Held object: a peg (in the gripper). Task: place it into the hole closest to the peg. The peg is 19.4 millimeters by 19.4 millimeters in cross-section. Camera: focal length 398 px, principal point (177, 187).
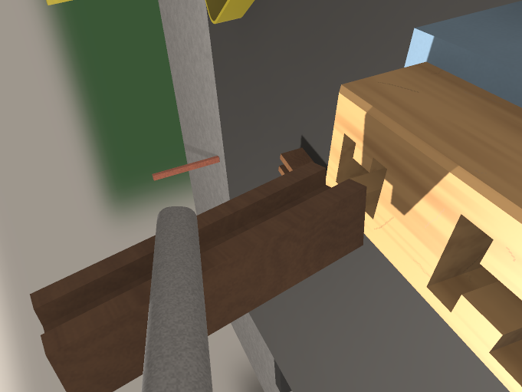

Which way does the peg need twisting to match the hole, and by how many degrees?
Clockwise, 10°
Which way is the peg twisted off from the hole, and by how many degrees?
Counterclockwise, 10°
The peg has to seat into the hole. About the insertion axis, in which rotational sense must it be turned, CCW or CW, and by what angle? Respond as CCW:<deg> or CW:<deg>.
CW:10
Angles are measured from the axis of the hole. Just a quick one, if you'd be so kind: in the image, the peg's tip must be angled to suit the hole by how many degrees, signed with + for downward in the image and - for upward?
+8°
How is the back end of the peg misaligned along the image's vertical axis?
Tilted down
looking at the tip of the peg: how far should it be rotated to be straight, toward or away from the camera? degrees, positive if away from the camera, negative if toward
-9°
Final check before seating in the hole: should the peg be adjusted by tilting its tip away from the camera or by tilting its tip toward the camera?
It should be adjusted by tilting its tip 9° toward the camera.
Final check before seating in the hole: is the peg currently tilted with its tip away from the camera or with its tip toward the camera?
It is tilted with its tip 9° away from the camera.
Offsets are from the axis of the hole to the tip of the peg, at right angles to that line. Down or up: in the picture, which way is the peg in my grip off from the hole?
down
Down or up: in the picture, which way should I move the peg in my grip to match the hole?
up
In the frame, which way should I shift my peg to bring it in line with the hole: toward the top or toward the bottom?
top
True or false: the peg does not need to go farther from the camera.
False
